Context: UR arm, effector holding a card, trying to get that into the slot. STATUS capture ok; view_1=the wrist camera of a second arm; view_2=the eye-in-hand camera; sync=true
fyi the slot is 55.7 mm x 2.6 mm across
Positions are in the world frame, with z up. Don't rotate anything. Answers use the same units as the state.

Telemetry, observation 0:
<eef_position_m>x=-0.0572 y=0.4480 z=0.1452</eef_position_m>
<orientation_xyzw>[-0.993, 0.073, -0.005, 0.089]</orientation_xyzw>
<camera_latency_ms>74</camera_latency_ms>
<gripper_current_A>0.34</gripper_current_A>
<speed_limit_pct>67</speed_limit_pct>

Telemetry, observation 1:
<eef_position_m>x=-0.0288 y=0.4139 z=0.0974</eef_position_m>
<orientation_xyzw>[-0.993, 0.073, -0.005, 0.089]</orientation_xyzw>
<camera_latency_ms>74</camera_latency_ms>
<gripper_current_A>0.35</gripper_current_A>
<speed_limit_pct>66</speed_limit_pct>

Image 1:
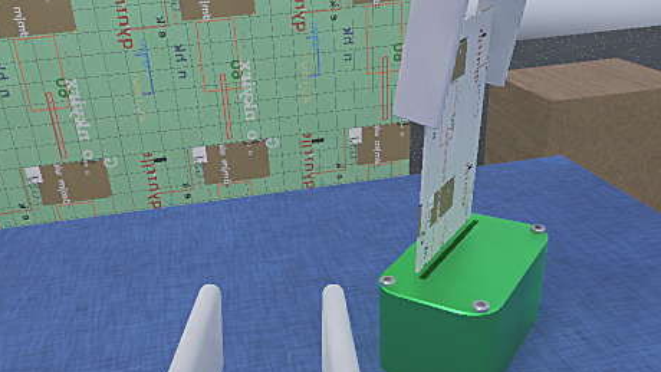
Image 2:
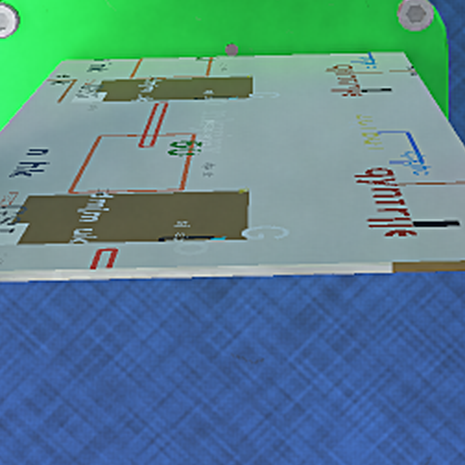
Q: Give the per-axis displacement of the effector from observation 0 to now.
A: x=0.0284 y=-0.0341 z=-0.0478
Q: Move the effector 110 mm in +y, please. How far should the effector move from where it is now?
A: x=0.0000 y=0.1100 z=0.0000
